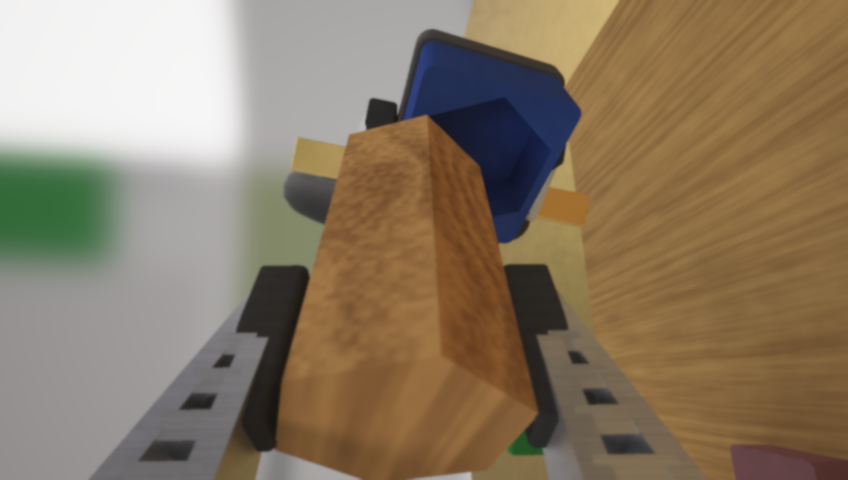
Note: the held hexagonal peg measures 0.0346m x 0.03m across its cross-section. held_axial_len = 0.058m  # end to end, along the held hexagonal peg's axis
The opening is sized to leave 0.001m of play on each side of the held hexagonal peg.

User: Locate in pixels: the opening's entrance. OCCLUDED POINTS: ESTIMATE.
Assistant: [475, 168]
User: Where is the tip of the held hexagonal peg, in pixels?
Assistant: [406, 183]
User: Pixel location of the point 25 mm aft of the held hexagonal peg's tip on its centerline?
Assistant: [405, 254]
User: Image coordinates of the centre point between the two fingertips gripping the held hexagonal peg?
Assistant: [405, 280]
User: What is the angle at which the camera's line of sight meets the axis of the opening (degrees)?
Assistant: 31.3
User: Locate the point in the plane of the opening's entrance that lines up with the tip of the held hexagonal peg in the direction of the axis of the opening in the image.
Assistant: [407, 170]
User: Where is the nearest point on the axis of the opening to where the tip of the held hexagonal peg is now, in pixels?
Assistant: [478, 181]
